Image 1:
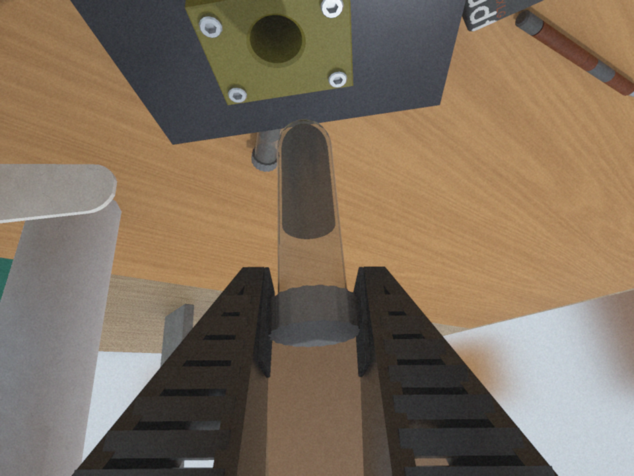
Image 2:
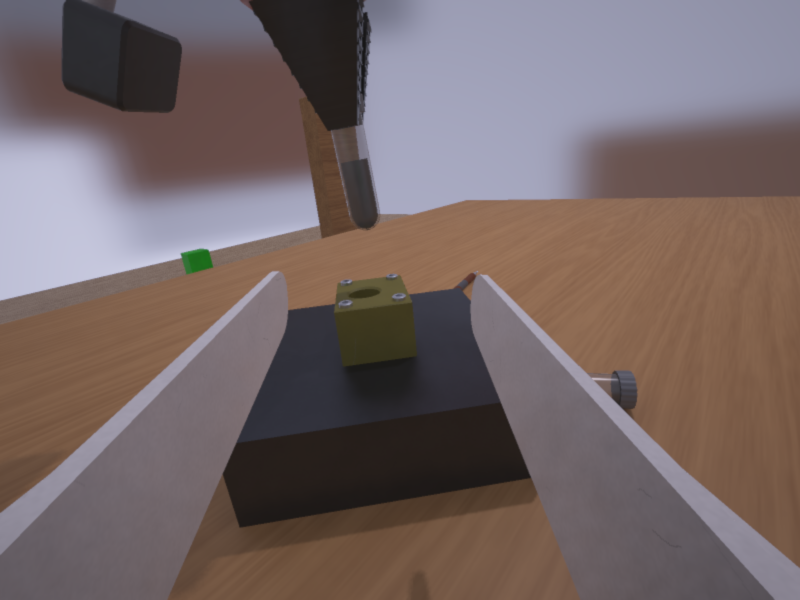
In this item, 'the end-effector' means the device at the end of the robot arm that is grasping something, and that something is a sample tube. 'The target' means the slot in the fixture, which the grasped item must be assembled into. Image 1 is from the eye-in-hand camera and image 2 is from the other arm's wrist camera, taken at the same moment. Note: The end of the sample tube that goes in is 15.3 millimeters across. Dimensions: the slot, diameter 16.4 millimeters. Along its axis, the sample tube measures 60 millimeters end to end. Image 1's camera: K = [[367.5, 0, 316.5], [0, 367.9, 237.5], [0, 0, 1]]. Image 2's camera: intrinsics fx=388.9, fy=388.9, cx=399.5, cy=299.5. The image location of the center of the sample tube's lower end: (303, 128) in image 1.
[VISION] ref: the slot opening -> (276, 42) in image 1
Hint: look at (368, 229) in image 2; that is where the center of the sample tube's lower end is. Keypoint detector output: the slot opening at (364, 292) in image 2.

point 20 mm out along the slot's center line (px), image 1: (278, 88)
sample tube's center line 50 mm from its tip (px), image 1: (312, 289)
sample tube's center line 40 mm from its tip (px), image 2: (351, 145)
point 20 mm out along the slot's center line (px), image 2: (359, 254)
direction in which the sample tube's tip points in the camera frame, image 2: [0.17, 0.92, 0.36]
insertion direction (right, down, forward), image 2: [0.09, 0.94, 0.34]
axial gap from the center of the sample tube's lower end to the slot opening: 30.9 mm
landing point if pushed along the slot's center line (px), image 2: (375, 287)
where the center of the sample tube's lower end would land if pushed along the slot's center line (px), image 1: (297, 56)
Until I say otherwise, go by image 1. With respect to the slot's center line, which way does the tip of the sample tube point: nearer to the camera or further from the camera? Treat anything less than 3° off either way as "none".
further
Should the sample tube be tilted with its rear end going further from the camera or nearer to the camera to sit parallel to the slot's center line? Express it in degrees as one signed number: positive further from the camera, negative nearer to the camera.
+4.4
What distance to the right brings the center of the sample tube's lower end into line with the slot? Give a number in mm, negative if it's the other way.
-6.3
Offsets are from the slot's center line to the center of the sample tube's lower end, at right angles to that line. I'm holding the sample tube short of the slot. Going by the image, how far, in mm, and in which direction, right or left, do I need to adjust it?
6.3 mm, left
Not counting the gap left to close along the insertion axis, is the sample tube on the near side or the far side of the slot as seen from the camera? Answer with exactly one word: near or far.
far
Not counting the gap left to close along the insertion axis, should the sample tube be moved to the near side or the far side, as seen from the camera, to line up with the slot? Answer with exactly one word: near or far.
near
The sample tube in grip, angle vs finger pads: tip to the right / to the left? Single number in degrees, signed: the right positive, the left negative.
-2.9
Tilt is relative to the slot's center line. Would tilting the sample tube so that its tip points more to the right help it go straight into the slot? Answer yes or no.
no
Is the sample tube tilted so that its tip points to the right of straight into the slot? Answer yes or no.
yes
